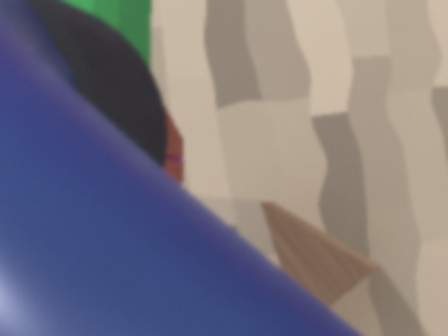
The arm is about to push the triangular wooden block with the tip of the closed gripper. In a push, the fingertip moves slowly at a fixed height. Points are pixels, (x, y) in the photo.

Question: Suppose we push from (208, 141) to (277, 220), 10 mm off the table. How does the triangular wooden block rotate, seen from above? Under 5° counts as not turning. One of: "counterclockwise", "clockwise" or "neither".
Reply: neither
